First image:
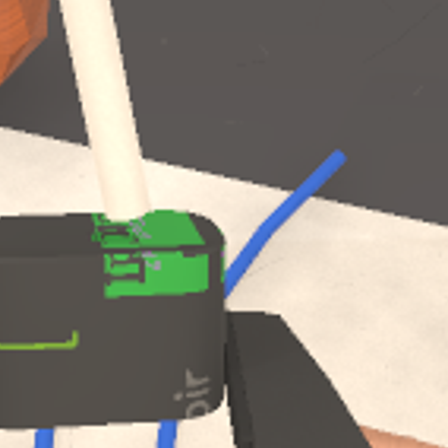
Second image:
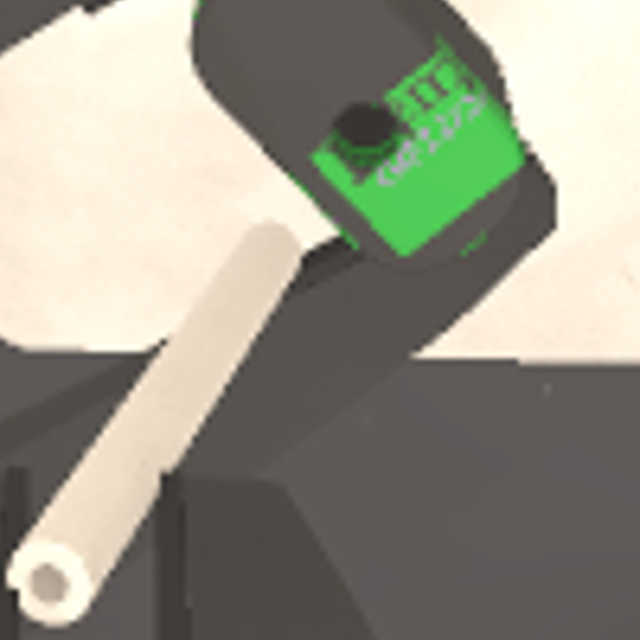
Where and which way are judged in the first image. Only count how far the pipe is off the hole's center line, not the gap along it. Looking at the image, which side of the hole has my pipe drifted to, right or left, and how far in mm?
Right, 2.1 mm
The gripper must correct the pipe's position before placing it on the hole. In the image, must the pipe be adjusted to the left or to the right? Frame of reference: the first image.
To the left
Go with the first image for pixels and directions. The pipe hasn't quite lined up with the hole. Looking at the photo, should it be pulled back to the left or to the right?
It should be pulled back to the left.
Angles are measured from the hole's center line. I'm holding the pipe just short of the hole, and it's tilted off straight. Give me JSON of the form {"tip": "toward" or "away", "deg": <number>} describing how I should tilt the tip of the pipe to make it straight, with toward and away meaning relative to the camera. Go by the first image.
{"tip": "toward", "deg": 7}
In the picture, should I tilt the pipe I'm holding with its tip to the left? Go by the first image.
Yes
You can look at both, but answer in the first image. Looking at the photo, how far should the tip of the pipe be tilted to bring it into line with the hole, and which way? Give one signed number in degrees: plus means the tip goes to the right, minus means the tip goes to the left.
-11°
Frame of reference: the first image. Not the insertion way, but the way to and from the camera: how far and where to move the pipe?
13.5 mm farther from the camera
